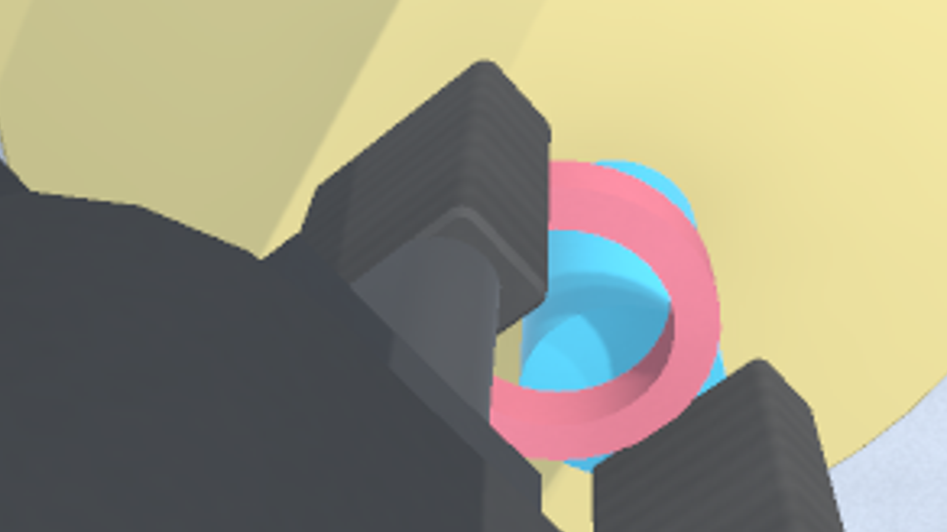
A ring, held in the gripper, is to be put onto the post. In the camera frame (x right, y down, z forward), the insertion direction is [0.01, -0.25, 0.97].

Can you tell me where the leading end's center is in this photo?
(557, 299)
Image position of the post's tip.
(623, 394)
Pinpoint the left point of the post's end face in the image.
(519, 397)
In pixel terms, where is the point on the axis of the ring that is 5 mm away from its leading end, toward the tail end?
(557, 329)
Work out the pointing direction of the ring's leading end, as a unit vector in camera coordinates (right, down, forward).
[0.01, -0.28, 0.96]
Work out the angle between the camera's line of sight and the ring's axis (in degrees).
31 deg
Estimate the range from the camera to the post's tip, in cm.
13.9 cm
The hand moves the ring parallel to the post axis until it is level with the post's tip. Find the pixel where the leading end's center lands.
(557, 286)
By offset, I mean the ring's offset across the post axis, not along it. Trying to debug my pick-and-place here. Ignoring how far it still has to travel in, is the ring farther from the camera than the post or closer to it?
Closer
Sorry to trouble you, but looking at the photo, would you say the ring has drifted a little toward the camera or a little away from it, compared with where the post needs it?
toward
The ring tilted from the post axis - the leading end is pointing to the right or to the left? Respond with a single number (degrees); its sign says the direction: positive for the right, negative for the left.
0
